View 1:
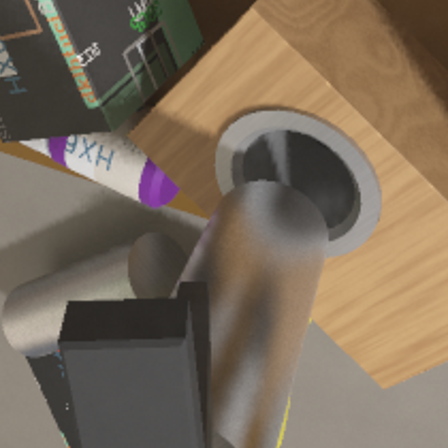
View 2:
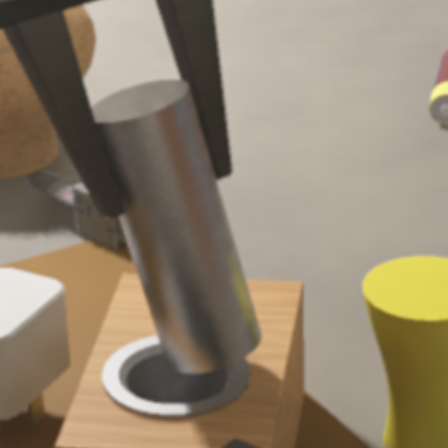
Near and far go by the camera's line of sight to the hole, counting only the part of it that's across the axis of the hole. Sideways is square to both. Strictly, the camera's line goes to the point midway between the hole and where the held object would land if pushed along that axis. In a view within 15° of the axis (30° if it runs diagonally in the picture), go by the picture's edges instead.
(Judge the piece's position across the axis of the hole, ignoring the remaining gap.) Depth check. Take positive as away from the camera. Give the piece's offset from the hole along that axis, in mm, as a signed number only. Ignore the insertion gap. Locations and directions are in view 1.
+10
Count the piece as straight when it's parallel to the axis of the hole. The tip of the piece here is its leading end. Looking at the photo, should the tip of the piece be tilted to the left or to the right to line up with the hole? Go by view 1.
To the right.
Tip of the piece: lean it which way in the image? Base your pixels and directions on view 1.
Right
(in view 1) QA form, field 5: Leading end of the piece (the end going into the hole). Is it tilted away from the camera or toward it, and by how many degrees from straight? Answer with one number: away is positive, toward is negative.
13.1°
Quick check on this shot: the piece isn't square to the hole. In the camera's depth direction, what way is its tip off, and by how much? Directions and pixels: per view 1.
Away from the camera, 13.1°
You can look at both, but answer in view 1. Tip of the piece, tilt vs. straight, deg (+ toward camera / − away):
-13.1°
